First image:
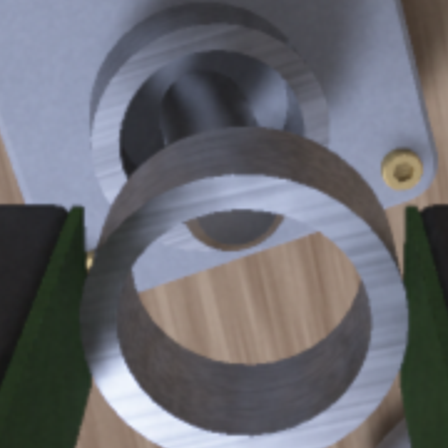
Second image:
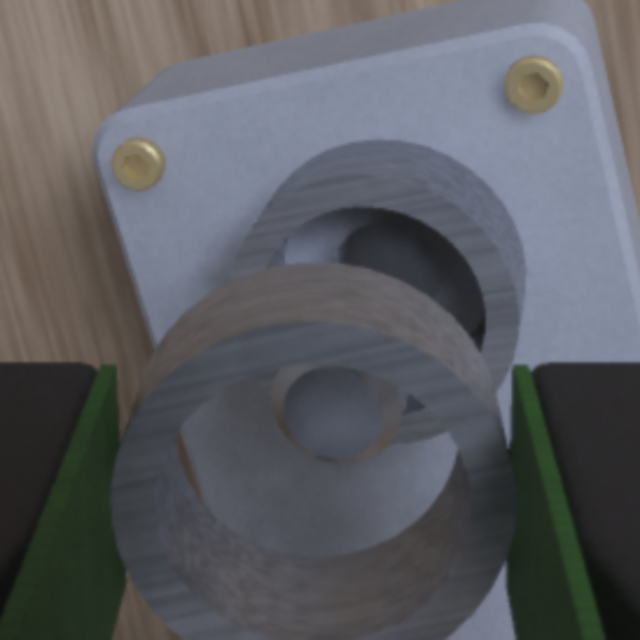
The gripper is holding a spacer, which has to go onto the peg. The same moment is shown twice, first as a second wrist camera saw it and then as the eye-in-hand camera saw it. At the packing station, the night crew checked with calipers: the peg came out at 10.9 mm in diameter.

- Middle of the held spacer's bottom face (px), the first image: [247, 263]
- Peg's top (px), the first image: [237, 206]
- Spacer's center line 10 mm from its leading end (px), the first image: [244, 323]
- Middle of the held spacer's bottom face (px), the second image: [317, 431]
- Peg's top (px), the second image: [332, 413]
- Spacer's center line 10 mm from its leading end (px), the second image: [313, 505]
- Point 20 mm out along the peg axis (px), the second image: [273, 566]
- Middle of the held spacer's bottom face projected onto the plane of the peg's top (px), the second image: [335, 385]
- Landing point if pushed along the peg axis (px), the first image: [235, 230]
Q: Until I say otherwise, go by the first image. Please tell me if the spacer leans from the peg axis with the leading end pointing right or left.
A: Right
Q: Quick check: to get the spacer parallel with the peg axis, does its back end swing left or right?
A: Right
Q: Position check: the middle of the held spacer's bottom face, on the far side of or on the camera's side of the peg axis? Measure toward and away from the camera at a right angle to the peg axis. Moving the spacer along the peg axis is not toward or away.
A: Far side
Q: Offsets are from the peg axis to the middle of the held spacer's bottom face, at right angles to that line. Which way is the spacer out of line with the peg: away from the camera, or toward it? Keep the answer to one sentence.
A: It is out of line away from the camera.
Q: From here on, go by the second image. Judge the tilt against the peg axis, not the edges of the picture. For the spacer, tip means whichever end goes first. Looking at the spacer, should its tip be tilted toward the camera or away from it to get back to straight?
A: toward
